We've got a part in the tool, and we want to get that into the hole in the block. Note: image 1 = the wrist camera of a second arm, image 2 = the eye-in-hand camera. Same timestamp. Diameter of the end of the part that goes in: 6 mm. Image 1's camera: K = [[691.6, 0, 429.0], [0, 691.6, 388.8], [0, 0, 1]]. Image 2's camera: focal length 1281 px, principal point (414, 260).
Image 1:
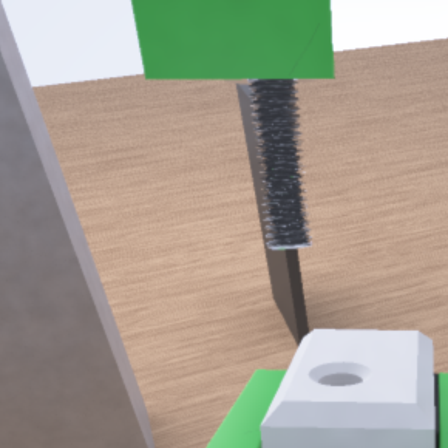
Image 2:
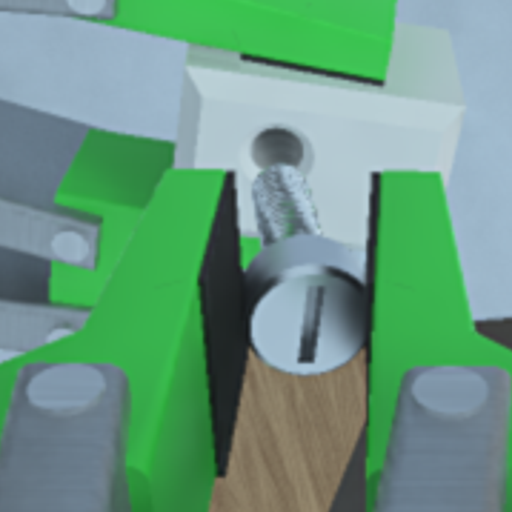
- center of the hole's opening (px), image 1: (340, 373)
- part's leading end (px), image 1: (290, 246)
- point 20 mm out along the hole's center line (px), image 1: (335, 226)
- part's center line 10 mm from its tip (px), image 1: (281, 164)
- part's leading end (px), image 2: (279, 189)
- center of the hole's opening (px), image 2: (276, 156)
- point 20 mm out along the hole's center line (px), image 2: (272, 250)
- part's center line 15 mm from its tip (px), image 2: (297, 263)
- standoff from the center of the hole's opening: 17.4 mm
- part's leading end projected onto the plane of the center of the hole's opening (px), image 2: (282, 112)
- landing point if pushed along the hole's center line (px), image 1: (297, 373)

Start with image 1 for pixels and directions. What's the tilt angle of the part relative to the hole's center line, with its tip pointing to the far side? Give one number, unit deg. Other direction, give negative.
-7

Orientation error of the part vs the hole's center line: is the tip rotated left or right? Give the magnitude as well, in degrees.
right, 3 deg

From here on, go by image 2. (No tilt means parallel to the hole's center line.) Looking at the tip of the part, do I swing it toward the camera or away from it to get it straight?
Toward

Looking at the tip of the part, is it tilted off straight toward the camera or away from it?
Away
